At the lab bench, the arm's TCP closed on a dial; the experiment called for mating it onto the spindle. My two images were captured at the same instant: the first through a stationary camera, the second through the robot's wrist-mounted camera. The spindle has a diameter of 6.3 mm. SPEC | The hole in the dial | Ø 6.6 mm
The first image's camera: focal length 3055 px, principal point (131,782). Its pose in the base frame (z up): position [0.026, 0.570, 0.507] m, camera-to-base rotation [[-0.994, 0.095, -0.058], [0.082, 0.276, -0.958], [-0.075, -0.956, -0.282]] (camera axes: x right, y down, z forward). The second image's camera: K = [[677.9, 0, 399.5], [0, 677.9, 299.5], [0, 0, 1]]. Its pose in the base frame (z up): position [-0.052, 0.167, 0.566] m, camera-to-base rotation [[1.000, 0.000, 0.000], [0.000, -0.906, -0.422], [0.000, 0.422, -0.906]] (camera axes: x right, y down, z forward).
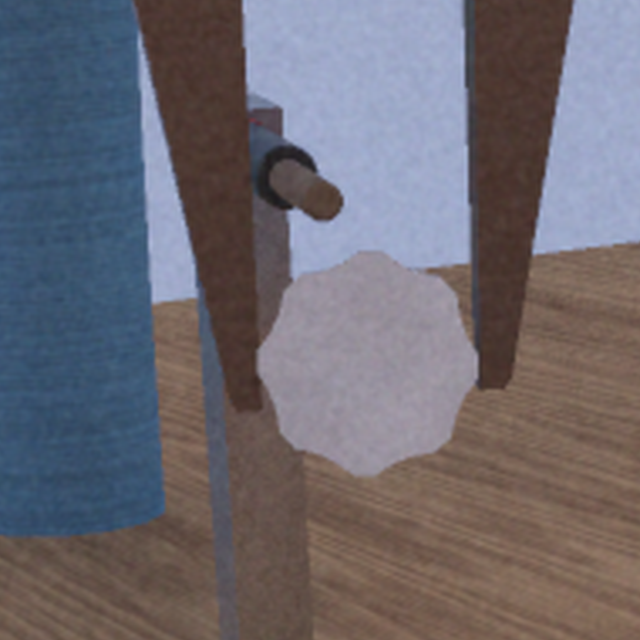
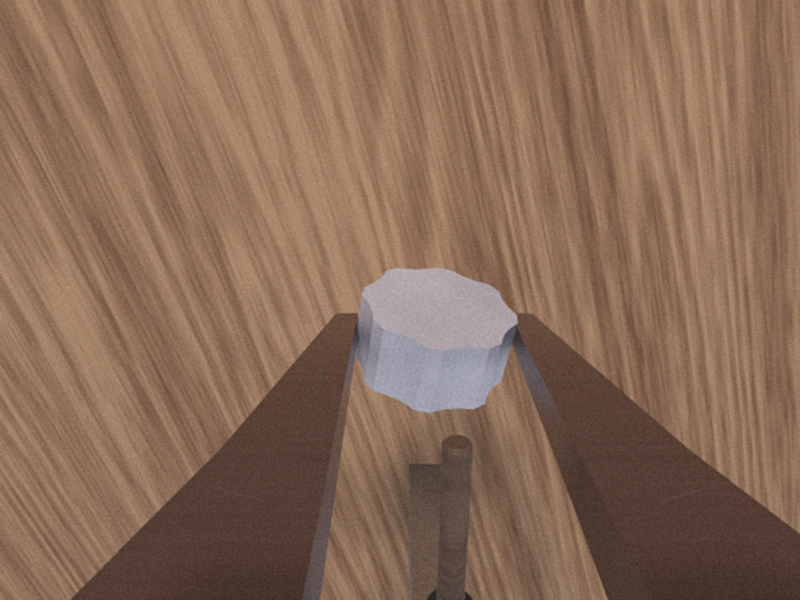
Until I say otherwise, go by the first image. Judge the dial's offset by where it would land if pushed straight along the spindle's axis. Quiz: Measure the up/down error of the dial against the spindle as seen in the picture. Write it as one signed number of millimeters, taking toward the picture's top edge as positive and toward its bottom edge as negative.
-24.3 mm
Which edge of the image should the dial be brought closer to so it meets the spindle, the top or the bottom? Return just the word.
top
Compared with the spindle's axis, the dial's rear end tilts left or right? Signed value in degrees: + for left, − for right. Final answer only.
9
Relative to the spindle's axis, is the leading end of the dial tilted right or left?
Right
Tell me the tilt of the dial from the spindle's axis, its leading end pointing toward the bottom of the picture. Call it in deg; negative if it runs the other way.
6
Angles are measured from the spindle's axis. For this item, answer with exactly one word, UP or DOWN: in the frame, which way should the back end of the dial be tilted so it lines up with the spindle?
DOWN
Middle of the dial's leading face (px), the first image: (367,359)
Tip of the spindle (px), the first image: (324,202)
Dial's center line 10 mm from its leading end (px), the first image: (367,362)
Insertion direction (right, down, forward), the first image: [-0.08, -0.28, 0.96]
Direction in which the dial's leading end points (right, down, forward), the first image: [0.07, -0.18, 0.98]
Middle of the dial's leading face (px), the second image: (427,364)
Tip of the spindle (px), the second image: (457,441)
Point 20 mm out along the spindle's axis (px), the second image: (461,353)
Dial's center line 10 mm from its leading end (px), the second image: (435,328)
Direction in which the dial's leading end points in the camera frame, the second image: [-0.15, 0.85, 0.51]
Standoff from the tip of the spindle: 3.2 mm
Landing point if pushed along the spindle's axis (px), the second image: (427,376)
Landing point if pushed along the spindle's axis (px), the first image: (364,356)
